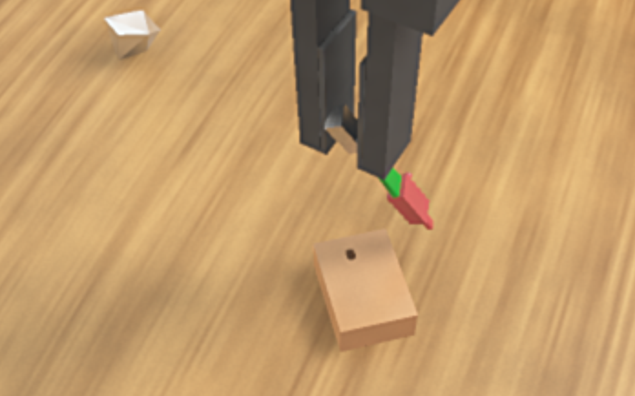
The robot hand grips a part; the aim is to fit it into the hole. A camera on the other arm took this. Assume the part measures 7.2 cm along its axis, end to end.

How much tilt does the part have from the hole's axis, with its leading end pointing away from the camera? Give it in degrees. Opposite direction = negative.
13

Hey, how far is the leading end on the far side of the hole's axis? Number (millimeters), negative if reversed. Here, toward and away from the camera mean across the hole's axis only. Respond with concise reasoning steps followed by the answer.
Leading end at [431, 226], hole at [350, 254]
Gap along the axis ≈ 4.4 mm
Pushed straight in, it lands at [430, 234]
Its miss has a component of 26.8 px away from the camera
Scale that way ≈ 2.33 px/mm
Offset = 26.8 / 2.33 = 11.5 mm
So: 11.5

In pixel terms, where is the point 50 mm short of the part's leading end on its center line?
[370, 155]

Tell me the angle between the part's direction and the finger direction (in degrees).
27°
